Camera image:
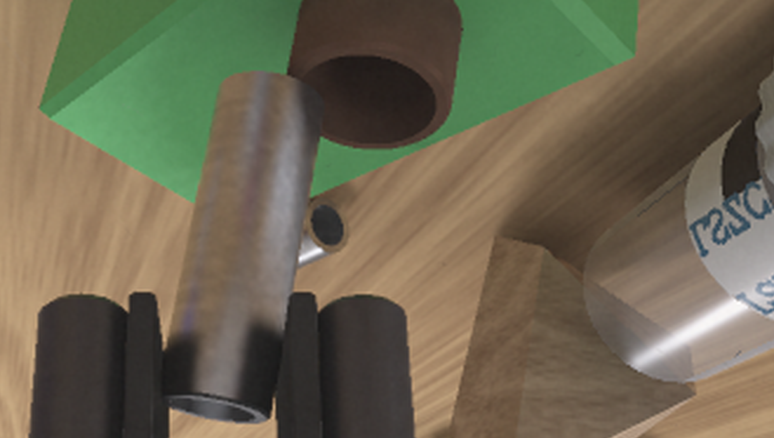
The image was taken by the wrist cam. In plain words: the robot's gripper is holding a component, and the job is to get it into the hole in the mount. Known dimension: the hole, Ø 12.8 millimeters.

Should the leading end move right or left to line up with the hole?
Right
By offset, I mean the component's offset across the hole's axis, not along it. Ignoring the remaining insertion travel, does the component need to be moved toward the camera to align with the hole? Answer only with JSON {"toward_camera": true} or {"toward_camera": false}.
{"toward_camera": true}
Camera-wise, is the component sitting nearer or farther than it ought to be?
farther
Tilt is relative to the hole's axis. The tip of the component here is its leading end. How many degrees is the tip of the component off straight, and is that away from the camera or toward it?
7°, toward the camera
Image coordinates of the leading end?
(271, 101)
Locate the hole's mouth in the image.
(366, 102)
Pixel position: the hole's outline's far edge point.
(355, 142)
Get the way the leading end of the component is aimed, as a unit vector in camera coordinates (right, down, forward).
[0.18, -0.96, 0.21]
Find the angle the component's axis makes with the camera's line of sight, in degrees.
61°
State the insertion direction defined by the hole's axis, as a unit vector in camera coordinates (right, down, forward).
[0.19, -0.93, 0.33]
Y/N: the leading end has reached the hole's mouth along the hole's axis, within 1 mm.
Yes
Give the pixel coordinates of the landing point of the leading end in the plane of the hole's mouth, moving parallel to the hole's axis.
(272, 94)
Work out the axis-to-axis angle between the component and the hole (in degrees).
7°
